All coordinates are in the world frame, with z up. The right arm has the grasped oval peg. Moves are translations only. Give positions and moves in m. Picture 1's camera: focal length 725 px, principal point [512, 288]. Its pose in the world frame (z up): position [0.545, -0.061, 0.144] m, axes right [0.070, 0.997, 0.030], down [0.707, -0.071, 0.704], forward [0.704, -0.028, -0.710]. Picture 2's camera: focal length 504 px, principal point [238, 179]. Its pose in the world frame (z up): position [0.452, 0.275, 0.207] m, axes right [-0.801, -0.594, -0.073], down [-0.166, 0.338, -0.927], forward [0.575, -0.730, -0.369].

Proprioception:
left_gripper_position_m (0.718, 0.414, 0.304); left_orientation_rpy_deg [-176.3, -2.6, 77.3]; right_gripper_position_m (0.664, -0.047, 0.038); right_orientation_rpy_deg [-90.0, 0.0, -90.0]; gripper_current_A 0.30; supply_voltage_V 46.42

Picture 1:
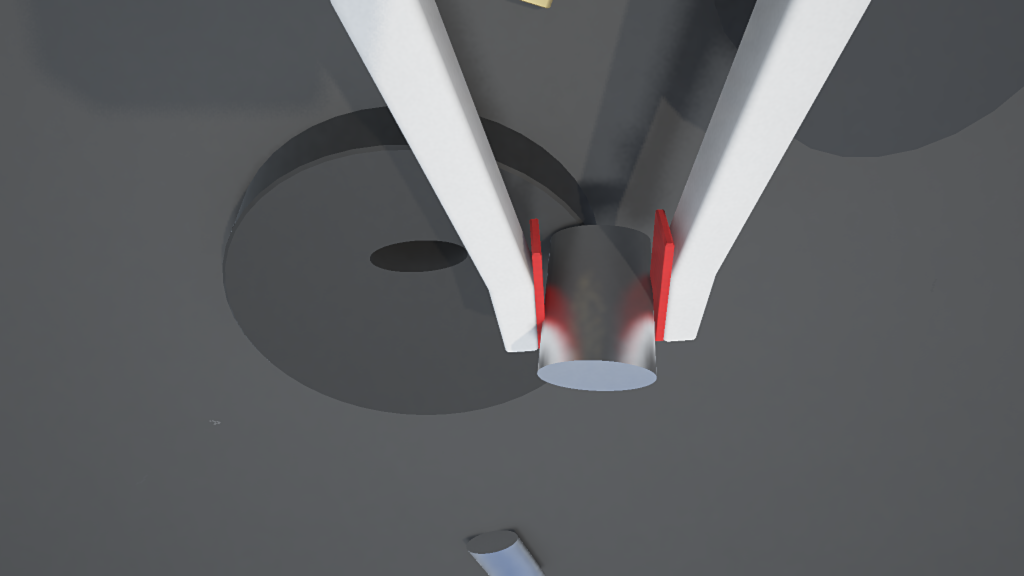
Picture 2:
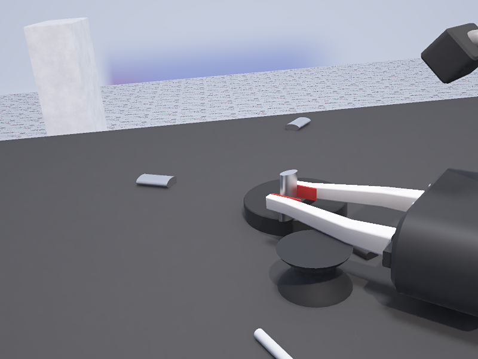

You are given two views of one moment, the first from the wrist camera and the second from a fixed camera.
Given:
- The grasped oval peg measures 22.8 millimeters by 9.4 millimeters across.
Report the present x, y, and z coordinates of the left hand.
(0.718, 0.414, 0.304)
